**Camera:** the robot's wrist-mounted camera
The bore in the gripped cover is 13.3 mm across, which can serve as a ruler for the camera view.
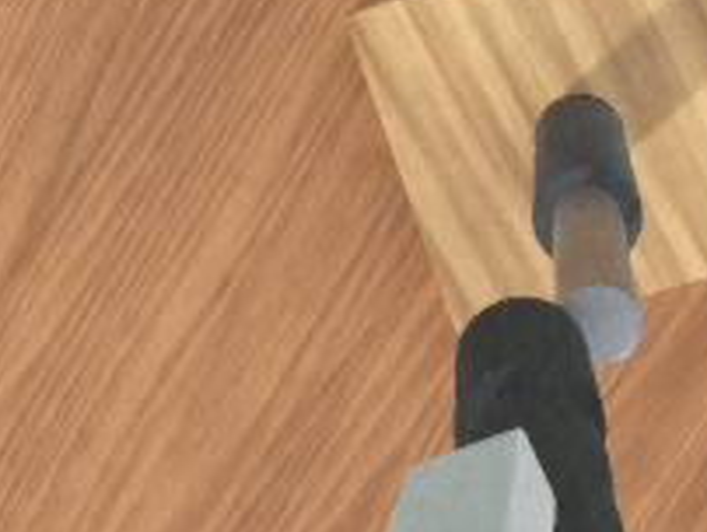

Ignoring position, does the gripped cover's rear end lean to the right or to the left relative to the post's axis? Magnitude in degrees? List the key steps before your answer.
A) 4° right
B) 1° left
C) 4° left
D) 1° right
Leading end at (521, 358)
20 mm back along its center line: (529, 424)
If it were straight, that would be at (518, 431)
The difference has a component of 11.7 px to the right
At about 7.65 px/mm, that's 11.7 / 7.65 = 1.5 mm
Its rear end leans asin(1.5 / 20) = 4° that way, so its leading end points to the left
=> A
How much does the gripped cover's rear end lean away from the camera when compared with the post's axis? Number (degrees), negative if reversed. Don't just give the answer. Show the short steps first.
If it were straight, the gripped cover would be seen about 28° from end-on
It's seen about 25° from end-on
Its rear end leans 28 - 25 = 3° nearer to the camera, so its leading end points further from the camera
=> -3
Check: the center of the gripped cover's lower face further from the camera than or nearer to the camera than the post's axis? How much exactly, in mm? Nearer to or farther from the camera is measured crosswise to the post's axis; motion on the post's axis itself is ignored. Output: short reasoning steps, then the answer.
Leading end at (521, 358), post at (598, 326)
Gap along the axis ≈ 1.2 mm
Pushed straight on, it lands at (521, 354)
Its miss has a component of 26.7 px further from the camera
Scale that way ≈ 6.14 px/mm
Offset = 26.7 / 6.14 = 4.3 mm
=> 4.3 mm further
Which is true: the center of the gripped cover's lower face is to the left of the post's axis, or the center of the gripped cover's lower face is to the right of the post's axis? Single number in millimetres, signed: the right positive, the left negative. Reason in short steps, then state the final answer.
Leading end at (521, 358), post at (598, 326)
Gap along the axis ≈ 1.2 mm
Pushed straight on, it lands at (521, 354)
Its miss has a component of 77.1 px to the left
Scale that way ≈ 6.71 px/mm
Offset = 77.1 / 6.71 = 11.5 mm
=> -11.5
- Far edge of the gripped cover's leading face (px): (523, 419)
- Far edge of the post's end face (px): (598, 365)
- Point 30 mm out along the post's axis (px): (609, 436)
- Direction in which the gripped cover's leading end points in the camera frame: [-0.10, -0.19, 0.98]
